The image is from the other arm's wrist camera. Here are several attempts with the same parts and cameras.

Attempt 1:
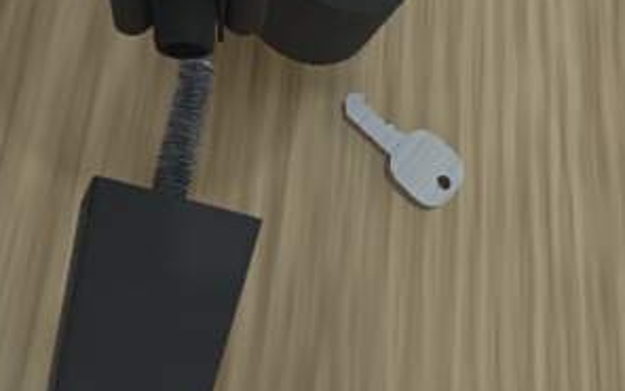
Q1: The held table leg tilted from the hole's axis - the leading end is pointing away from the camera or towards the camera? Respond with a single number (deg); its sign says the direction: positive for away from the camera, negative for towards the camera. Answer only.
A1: 3

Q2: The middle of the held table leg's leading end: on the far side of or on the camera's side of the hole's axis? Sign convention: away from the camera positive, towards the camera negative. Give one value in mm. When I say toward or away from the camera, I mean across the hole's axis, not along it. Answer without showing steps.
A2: 2.1

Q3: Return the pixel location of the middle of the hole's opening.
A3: (184, 50)

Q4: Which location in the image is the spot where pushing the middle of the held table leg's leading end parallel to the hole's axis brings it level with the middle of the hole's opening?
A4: (199, 56)

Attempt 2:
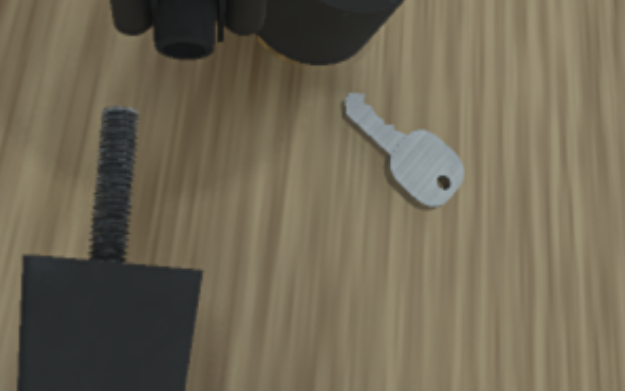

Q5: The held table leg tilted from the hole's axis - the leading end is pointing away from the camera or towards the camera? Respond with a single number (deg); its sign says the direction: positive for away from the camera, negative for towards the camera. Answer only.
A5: 0

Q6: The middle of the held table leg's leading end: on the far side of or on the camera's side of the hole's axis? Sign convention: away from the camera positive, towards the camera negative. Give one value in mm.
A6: 0.7

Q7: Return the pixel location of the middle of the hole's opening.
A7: (184, 50)

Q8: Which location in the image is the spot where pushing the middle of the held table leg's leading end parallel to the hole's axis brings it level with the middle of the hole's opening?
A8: (125, 47)

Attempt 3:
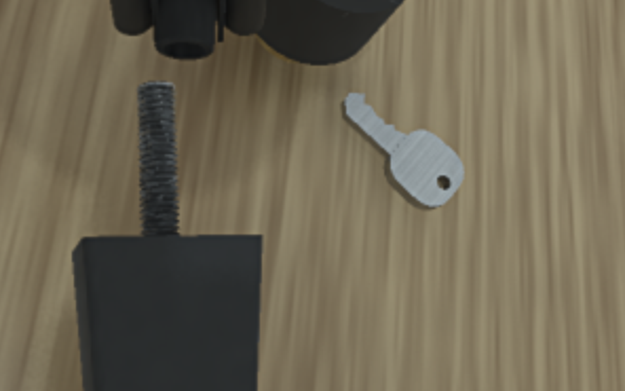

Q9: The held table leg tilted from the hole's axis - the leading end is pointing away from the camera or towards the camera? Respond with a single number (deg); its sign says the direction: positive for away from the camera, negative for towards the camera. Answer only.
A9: -1

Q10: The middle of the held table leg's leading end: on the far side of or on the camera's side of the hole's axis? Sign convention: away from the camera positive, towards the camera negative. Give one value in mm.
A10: -1.9

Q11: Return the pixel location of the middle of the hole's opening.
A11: (184, 50)

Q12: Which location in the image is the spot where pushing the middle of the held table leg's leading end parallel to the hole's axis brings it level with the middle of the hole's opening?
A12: (158, 44)

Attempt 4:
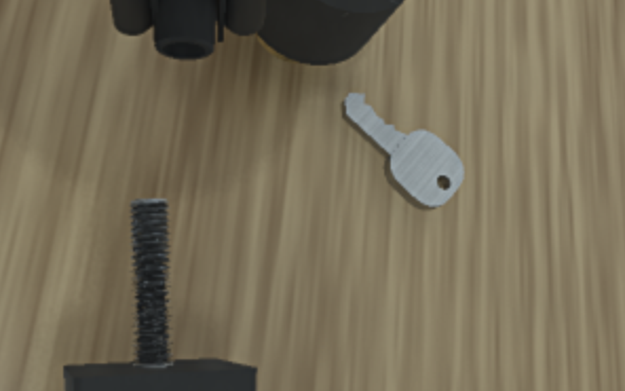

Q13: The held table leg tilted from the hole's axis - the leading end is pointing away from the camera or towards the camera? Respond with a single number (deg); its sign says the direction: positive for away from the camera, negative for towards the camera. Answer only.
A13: -1

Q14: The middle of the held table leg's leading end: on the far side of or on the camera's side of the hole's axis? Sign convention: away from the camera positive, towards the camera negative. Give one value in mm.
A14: -1.0

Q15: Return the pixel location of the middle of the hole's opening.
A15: (184, 50)

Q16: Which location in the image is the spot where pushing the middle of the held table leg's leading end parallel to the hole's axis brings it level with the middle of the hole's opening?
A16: (158, 46)

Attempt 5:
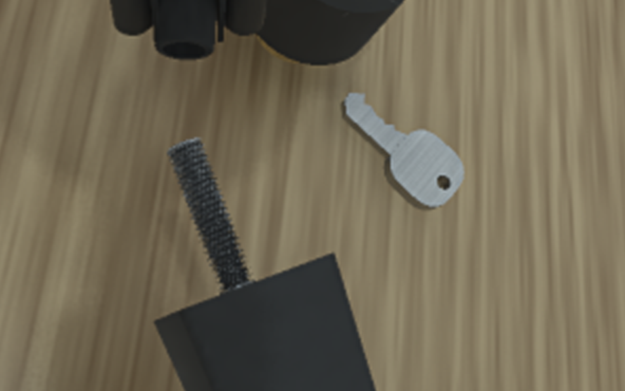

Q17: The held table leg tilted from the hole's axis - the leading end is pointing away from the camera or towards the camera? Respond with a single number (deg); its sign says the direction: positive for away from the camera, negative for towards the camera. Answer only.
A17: -1

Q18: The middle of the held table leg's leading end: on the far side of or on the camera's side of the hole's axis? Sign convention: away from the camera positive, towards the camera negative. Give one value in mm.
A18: 4.1

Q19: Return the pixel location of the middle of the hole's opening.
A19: (184, 50)

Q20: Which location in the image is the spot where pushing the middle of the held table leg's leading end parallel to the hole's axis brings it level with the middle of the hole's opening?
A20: (188, 60)

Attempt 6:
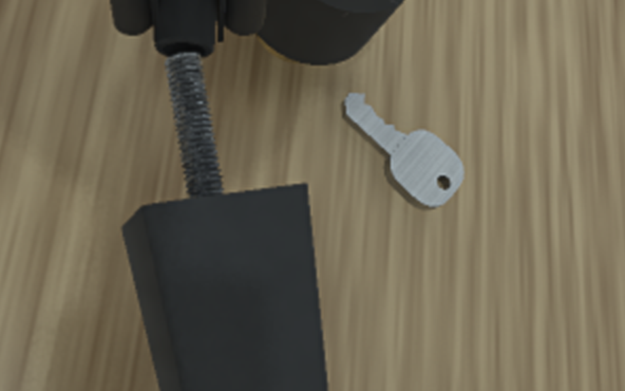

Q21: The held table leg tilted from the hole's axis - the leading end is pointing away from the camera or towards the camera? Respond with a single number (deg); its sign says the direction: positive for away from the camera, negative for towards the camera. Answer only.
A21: -1

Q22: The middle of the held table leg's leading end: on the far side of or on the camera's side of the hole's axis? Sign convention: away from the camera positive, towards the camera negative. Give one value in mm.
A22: 1.6

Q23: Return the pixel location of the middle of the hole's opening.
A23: (184, 50)

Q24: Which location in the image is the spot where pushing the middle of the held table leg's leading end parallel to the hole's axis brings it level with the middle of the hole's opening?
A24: (182, 54)
